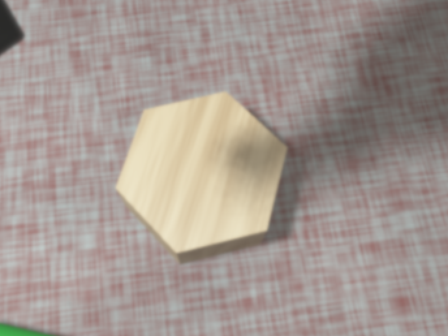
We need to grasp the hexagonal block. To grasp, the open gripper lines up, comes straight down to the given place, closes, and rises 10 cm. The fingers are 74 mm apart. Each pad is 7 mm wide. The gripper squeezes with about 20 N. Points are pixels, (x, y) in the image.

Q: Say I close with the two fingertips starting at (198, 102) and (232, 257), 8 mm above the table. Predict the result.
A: It's held firmly, and lifts cleanly.
